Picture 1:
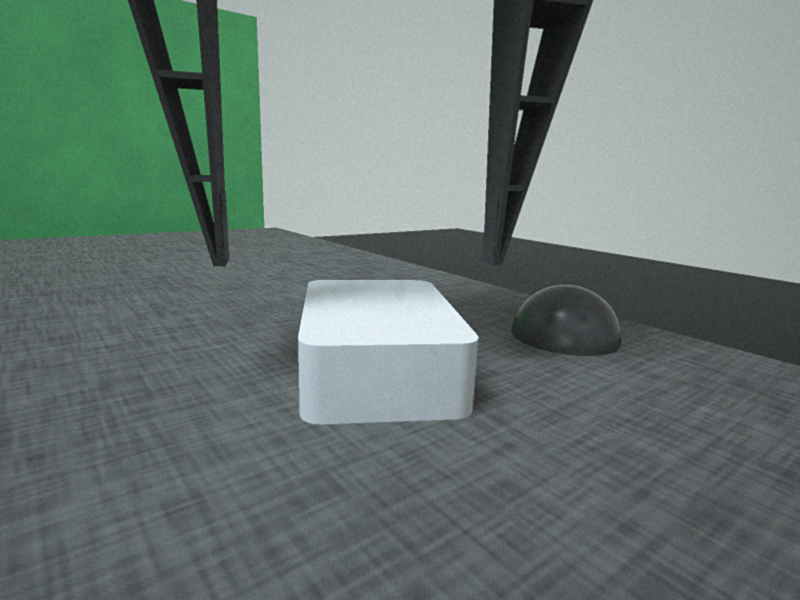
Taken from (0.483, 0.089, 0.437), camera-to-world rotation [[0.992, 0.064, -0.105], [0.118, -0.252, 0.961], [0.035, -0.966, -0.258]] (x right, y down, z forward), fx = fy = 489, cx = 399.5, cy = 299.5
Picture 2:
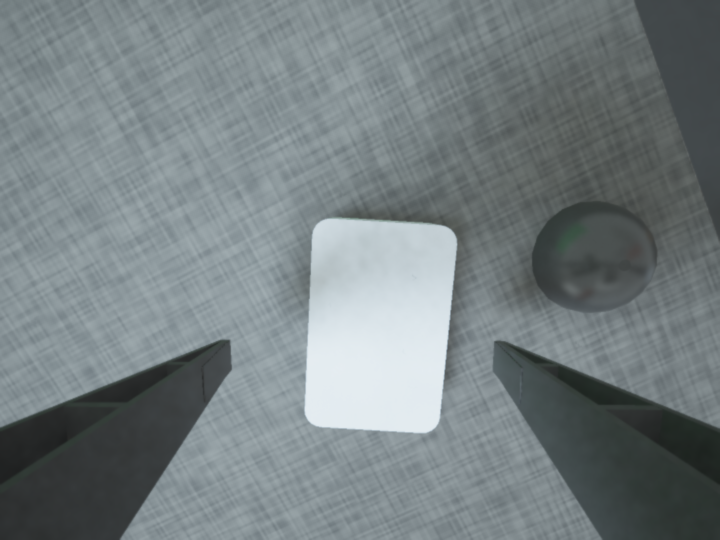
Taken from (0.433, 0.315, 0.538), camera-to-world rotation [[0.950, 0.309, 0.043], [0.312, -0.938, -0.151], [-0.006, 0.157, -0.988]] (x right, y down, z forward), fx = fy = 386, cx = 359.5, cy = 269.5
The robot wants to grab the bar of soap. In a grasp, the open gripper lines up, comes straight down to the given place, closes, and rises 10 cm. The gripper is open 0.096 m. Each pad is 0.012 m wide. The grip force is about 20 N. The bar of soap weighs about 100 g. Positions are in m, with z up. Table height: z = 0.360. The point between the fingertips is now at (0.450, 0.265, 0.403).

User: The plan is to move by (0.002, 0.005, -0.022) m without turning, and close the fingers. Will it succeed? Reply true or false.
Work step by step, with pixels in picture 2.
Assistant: Open fingertips: (257, 325) and (485, 326)
Their height above the table: 0.021 m
Way in: clear.
The fingers overlap it by 0.005 m from their tips.
Width at the pads: 0.057 m
Once gripped, the pads press on it head-on.
Weight: about 100 g
Center of mass: (377, 321), 0.001 m horizontally from the middle of where it's gripped
The pads can hold that.
Answer: true
